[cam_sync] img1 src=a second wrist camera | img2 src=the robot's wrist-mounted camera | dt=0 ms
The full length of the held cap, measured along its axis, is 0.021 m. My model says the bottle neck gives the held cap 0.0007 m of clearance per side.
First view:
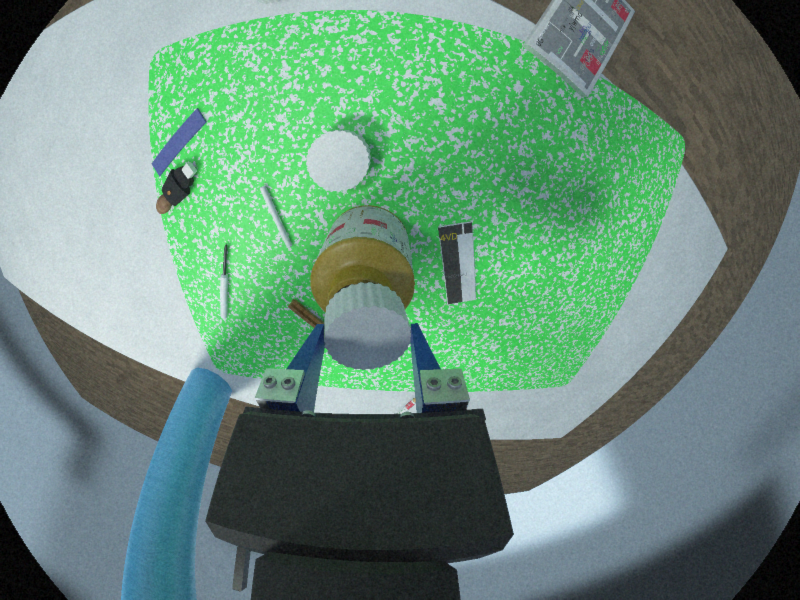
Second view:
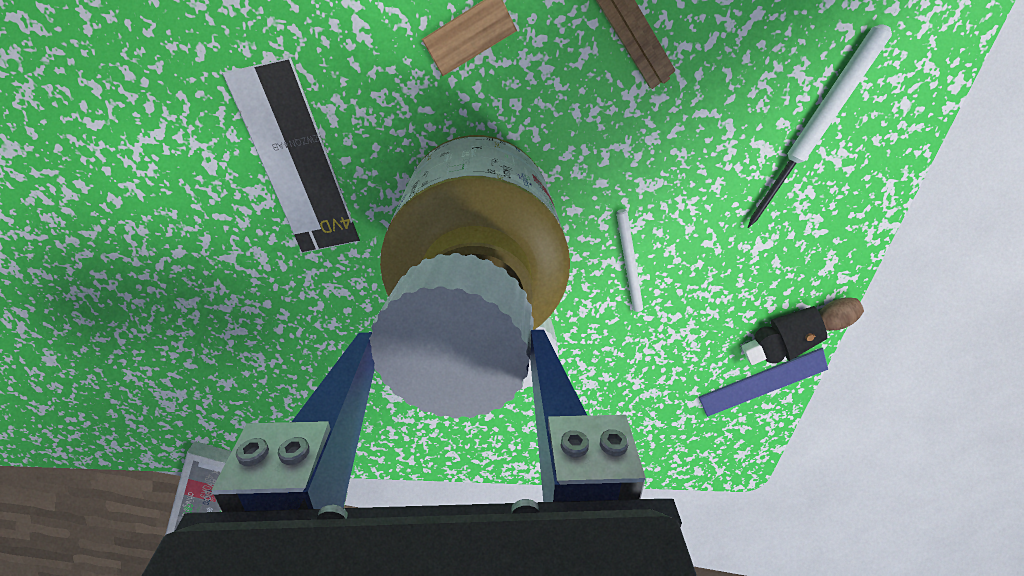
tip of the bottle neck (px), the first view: (359, 306)
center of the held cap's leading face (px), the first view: (365, 316)
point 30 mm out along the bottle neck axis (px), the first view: (355, 341)
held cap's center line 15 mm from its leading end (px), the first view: (367, 334)
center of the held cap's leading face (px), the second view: (461, 318)
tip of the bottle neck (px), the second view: (475, 298)
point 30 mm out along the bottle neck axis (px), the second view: (473, 351)
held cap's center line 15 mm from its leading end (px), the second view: (452, 345)
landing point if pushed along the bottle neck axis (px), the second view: (463, 301)
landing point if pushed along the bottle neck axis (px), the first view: (366, 304)

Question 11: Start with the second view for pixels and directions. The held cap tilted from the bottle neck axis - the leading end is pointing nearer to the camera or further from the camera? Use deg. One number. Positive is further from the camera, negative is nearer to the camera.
-1

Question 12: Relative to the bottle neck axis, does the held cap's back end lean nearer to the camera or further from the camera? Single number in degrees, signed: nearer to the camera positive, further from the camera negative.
-1

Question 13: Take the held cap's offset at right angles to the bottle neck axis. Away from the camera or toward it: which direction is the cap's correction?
Toward the camera.

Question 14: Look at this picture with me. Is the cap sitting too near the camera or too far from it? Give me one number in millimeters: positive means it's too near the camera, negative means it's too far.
-1.4 mm

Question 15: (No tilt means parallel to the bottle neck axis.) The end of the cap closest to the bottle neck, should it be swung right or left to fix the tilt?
It should be swung left.

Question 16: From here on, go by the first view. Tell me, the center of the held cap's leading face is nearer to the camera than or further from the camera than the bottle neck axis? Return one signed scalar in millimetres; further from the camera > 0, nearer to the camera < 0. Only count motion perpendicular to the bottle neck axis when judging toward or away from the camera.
-1.7

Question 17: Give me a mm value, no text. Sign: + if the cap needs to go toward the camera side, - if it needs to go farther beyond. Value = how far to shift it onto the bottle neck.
-1.7

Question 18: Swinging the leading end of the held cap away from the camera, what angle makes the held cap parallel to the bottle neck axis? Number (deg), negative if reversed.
-1
